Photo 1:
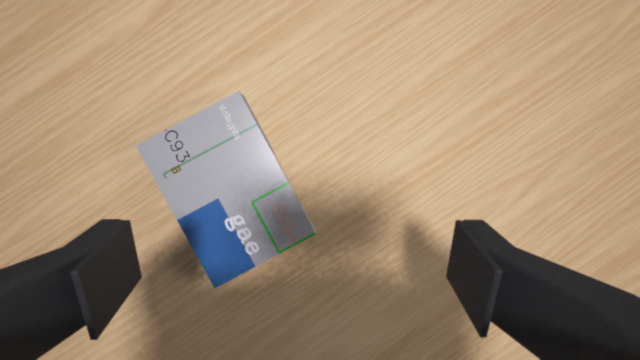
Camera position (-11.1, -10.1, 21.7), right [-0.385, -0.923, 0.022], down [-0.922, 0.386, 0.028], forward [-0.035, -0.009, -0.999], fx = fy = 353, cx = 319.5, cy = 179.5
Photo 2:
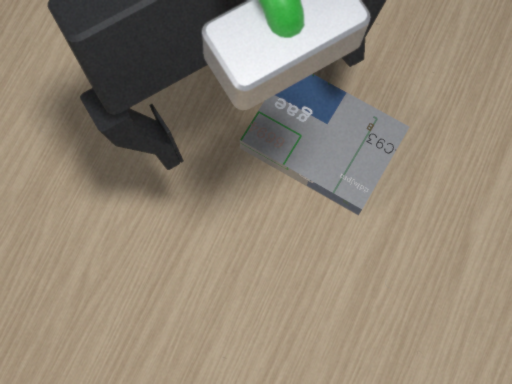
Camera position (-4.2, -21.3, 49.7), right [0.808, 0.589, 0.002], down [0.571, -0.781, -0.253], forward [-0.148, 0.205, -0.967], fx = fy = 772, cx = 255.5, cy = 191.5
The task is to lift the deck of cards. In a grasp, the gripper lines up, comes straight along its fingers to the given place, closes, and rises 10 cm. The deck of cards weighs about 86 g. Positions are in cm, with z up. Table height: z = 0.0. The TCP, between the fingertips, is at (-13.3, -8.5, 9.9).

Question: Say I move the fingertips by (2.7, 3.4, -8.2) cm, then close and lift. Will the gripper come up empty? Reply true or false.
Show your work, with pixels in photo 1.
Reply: Open fingertips: (134, 195) and (321, 195)
Their height above the table: 1.7 cm
Way in: clear.
The fingers overlap it by 0.5 cm from their tips.
They meet a corner or a slope.
That's too steep for friction to hold.
Answer: true
